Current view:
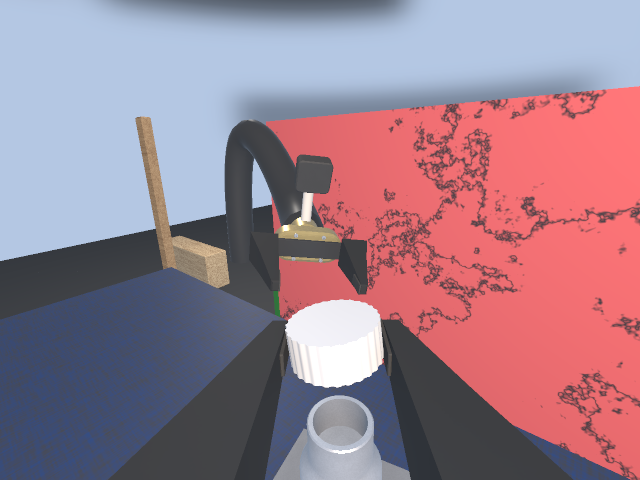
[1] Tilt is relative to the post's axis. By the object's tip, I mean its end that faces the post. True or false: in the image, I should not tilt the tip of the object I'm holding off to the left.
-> False
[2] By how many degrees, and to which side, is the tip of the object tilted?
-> 6° to the right
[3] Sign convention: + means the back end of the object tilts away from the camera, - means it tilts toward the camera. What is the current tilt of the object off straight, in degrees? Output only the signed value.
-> +4
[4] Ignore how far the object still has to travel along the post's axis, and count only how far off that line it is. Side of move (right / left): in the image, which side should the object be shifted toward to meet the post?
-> Right
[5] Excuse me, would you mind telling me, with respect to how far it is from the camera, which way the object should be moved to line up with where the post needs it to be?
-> Farther from the camera
